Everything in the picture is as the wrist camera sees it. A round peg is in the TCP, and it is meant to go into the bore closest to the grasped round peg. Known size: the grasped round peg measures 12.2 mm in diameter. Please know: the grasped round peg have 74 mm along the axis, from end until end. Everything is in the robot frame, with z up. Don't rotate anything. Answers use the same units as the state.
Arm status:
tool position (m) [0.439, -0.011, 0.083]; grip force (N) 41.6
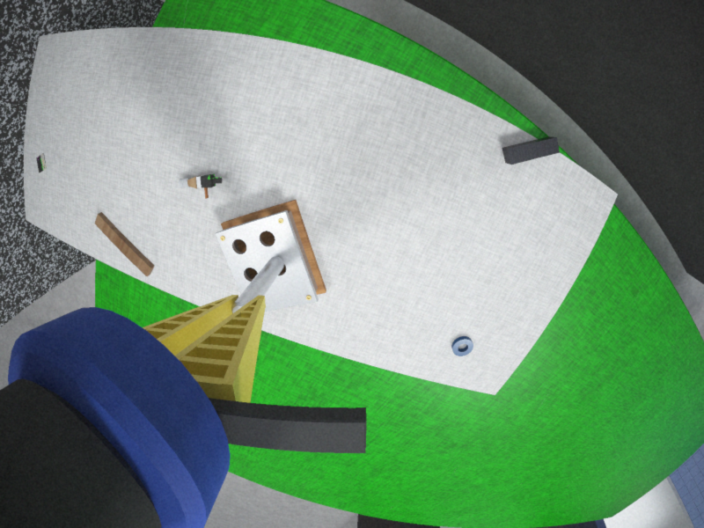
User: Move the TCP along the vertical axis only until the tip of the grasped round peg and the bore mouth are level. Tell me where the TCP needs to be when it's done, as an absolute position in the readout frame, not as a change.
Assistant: [0.439, -0.011, 0.083]

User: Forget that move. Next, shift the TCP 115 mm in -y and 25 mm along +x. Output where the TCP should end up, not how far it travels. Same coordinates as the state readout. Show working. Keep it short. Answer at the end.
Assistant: Now at [0.439, -0.011, 0.083]
Move by [0.025, -0.115, 0.000]
x: 0.439 + 0.025 = 0.464
y: -0.011 - 0.115 = -0.126
z: 0.083 + 0.000 = 0.083
Answer: [0.464, -0.126, 0.083]

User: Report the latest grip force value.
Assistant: 41.6 N
